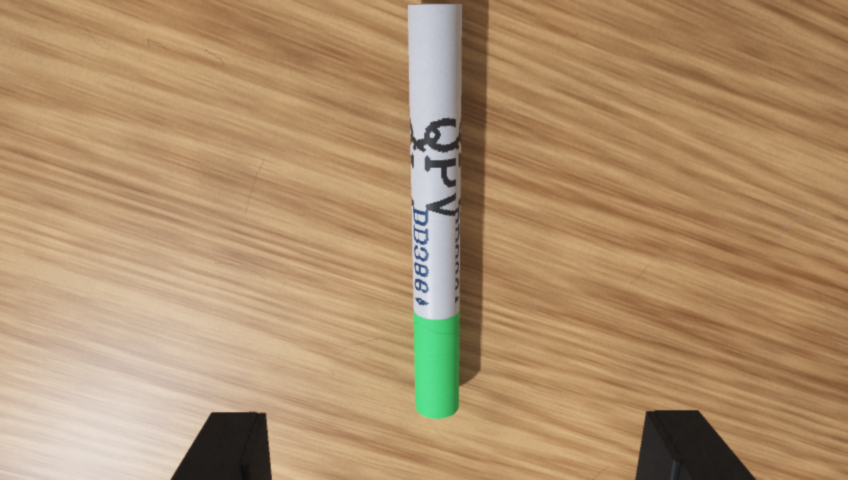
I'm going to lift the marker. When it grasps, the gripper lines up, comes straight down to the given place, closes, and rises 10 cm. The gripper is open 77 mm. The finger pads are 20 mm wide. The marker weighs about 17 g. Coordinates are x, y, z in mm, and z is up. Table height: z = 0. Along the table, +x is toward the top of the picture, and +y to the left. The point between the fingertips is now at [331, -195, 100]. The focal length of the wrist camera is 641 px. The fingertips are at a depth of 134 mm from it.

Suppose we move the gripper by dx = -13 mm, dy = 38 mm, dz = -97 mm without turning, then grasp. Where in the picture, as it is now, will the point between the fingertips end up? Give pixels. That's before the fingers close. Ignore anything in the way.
[328, 303]

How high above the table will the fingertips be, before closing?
3 mm

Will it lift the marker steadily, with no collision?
No.

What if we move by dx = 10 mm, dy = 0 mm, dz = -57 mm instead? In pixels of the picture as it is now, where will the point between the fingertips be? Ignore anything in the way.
[442, 291]
